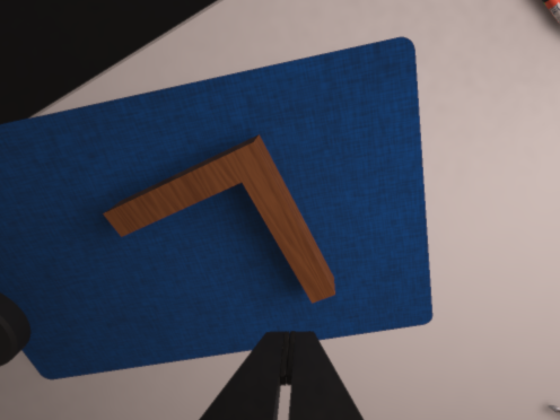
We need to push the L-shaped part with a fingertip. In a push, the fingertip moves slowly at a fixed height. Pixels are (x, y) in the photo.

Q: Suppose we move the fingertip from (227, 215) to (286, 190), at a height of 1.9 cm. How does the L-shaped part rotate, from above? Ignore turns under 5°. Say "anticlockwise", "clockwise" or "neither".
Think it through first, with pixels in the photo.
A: In the photo, it goes mostly right.
The center of mass is at (240, 210). Projected to the push's height, it's at (239, 214).
The push's line passes through the center of mass.
Pushing right, through the center of mass, slides it with almost no turn.
Answer: neither
